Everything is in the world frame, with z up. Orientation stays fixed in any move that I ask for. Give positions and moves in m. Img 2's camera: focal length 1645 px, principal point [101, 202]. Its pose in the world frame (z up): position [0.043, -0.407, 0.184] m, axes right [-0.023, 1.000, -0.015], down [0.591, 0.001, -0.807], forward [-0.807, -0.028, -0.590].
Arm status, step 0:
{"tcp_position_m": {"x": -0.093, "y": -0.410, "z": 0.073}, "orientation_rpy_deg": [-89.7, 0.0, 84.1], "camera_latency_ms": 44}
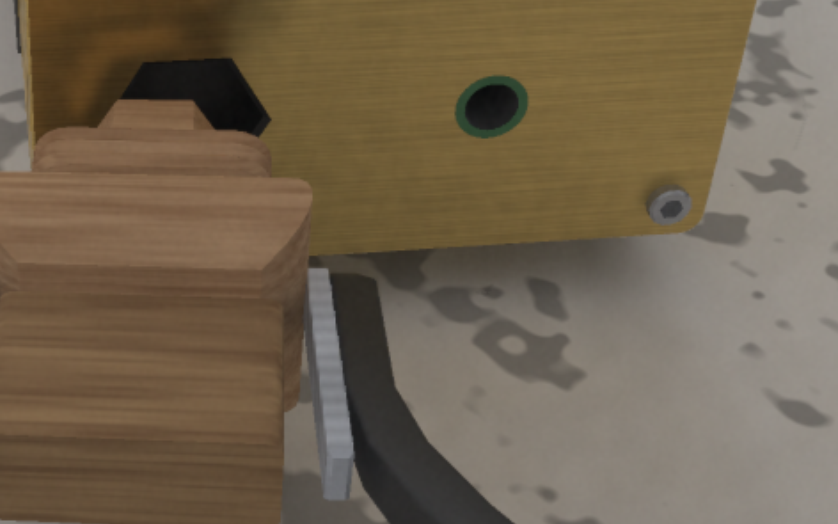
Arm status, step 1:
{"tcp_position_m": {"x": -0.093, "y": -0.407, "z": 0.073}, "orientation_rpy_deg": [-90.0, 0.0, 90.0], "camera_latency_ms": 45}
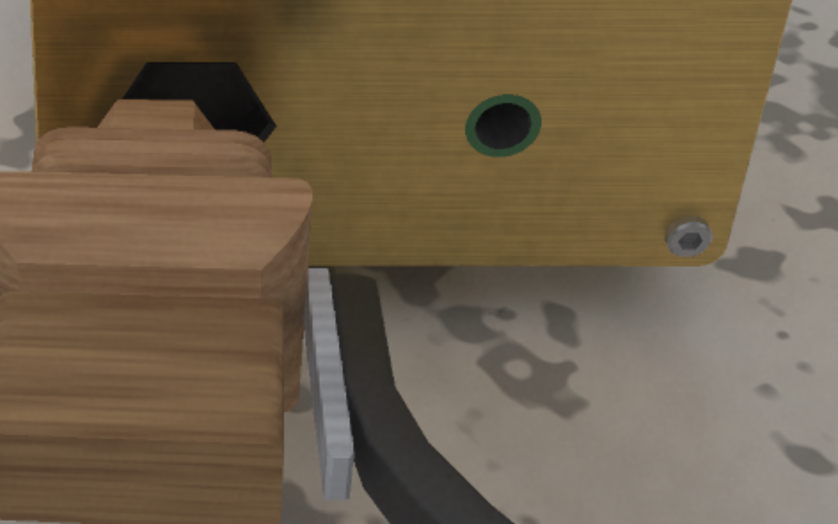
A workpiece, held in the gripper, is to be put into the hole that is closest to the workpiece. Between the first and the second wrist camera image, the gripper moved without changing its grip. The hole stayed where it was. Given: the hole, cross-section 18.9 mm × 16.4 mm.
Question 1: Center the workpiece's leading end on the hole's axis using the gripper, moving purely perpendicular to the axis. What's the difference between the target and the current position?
{"x": 0.000, "y": 0.004, "z": 0.000}
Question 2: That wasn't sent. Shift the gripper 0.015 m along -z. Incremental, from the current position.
{"x": 0.000, "y": 0.000, "z": -0.015}
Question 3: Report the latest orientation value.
[-90.0, 0.0, 90.0]
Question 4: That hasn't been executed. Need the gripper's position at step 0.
{"x": -0.093, "y": -0.410, "z": 0.073}
